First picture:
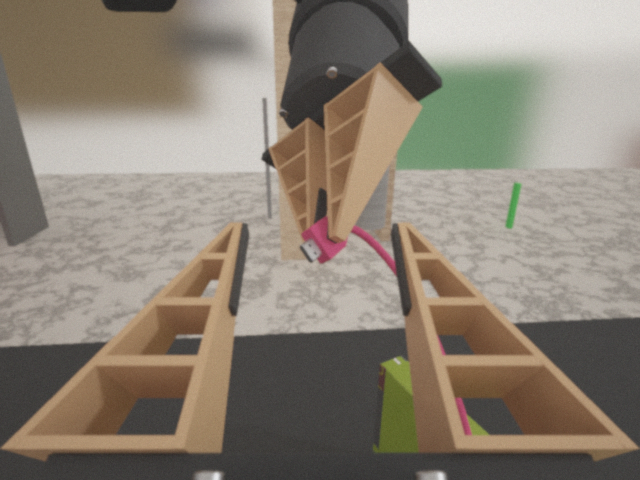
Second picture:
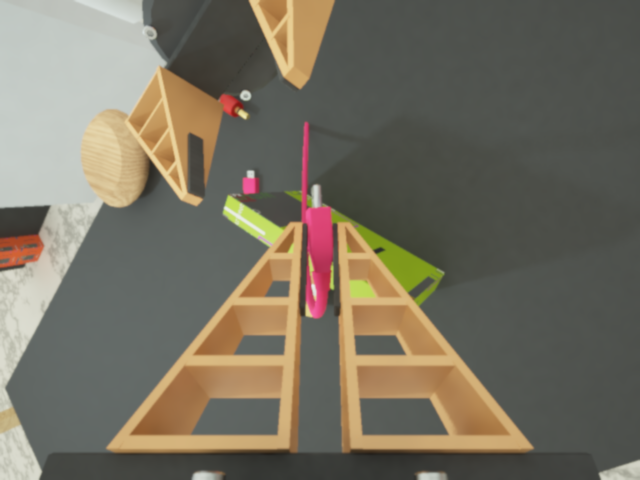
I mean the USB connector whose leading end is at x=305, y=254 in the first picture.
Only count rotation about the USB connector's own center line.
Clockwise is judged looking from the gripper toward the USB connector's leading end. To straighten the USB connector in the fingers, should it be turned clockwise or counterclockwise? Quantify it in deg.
counterclockwise, 6 degrees

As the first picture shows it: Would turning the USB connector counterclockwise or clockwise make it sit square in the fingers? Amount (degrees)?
clockwise, 6 degrees

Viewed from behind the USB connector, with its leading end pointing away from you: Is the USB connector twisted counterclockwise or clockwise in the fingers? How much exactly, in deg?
clockwise, 6 degrees
